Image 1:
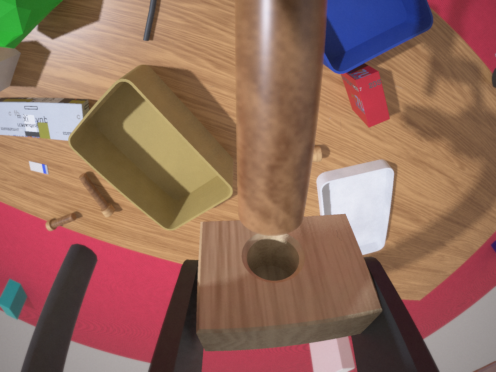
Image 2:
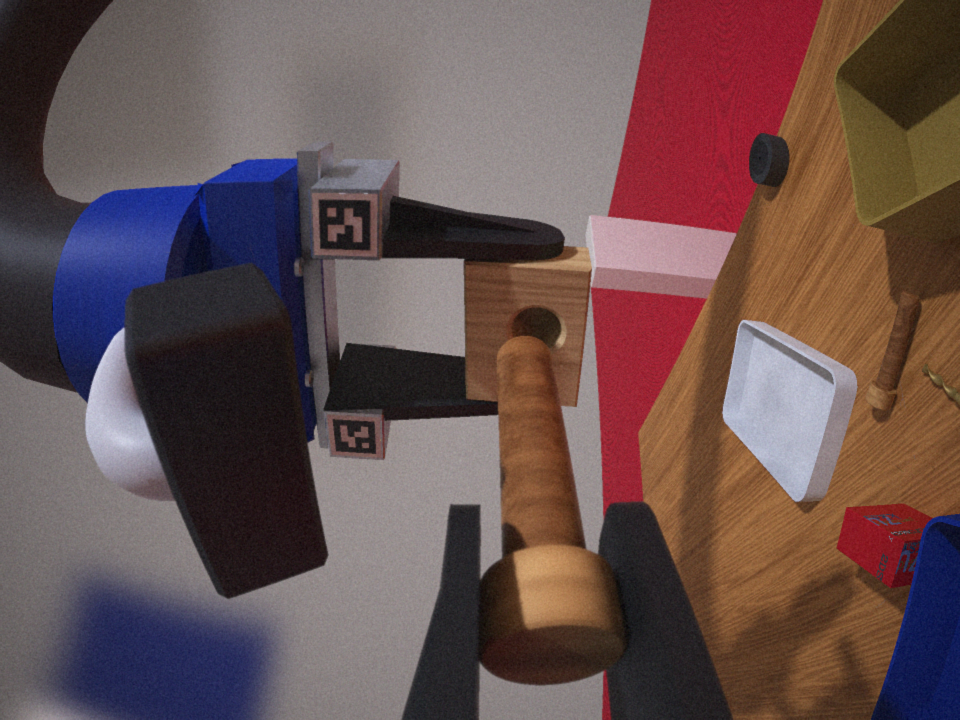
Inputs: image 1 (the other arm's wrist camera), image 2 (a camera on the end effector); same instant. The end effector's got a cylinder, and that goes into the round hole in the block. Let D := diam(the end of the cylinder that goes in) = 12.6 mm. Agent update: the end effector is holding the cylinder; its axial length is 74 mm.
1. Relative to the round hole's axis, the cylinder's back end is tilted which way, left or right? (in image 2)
right
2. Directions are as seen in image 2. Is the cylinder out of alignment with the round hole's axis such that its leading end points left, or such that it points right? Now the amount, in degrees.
left, 6.5 deg
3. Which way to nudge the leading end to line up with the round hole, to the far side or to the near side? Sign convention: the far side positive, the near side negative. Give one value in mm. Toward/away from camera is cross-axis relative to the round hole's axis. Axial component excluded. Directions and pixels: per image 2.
+2.2
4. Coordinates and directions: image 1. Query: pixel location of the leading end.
(270, 216)
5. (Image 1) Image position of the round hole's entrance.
(273, 255)
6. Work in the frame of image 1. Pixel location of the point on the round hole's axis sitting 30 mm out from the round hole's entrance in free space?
(286, 152)
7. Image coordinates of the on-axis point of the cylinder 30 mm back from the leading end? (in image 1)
(279, 54)
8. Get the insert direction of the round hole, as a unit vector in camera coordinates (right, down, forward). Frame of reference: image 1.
[-0.01, 0.76, 0.65]
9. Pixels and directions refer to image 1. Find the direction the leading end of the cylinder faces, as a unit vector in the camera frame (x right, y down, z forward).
[0.00, 0.83, 0.56]
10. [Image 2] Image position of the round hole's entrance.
(536, 332)
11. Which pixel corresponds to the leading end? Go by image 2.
(523, 357)
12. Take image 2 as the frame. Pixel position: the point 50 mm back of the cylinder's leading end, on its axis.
(541, 523)
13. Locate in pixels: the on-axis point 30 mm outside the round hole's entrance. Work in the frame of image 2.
(531, 399)
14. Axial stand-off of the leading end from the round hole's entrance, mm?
16.9 mm
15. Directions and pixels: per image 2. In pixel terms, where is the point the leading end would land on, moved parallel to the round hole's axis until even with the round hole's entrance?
(527, 323)
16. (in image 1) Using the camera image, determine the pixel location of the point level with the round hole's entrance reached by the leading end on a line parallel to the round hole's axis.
(265, 263)
